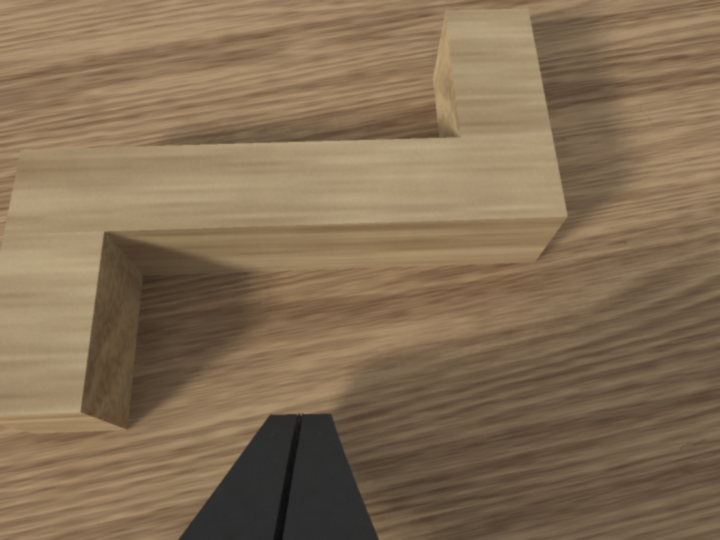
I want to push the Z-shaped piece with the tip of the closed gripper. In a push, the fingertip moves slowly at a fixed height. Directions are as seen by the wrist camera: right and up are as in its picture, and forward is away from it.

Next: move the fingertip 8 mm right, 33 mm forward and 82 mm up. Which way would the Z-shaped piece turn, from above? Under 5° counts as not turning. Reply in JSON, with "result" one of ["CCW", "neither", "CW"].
{"result": "CCW"}
